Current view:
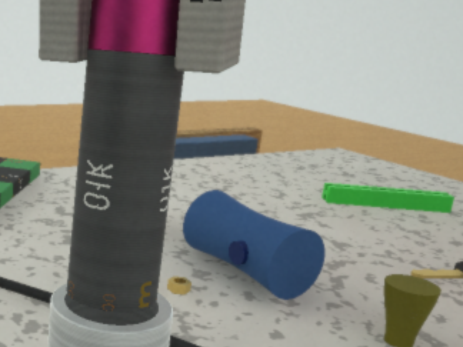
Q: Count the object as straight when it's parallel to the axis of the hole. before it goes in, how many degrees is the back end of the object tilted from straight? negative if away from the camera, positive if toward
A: -4.9°
